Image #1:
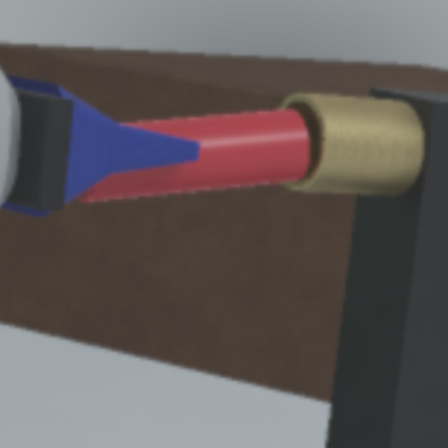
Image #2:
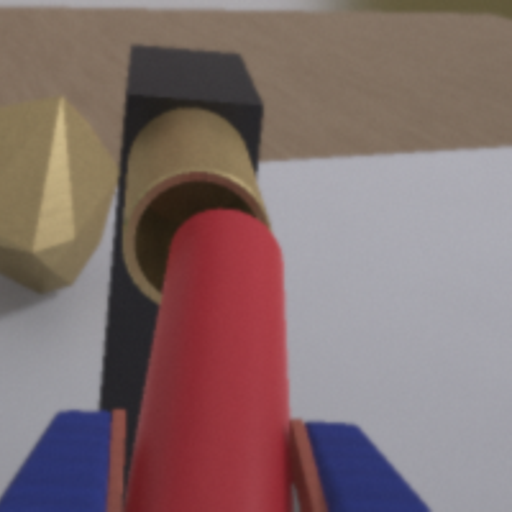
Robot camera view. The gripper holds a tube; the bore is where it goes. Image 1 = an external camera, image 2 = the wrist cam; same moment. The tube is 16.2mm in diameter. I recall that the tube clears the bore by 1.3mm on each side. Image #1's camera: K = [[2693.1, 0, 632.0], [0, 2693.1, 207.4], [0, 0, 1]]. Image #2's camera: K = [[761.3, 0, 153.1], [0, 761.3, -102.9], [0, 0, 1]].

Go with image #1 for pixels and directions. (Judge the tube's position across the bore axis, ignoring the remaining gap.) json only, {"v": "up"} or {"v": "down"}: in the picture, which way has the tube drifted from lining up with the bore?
{"v": "down"}
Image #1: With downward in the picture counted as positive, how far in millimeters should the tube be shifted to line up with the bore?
-1 mm
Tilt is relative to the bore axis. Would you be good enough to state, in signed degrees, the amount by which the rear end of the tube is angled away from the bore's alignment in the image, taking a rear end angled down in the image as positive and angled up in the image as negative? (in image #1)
+8.2°
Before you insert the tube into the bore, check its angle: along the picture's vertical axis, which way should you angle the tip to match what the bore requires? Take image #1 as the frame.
Down
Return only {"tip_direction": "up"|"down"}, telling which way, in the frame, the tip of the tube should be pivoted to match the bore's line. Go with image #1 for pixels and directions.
{"tip_direction": "down"}
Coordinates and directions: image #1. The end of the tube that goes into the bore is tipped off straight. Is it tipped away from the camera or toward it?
toward
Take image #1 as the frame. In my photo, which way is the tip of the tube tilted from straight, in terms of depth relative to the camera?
Toward the camera
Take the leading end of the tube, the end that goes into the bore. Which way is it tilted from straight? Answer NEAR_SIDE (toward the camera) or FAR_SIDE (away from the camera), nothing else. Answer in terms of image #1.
NEAR_SIDE
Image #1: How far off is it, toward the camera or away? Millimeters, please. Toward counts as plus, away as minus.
+4 mm
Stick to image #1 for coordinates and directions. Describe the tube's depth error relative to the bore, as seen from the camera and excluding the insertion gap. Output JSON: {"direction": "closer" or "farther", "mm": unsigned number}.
{"direction": "closer", "mm": 4}
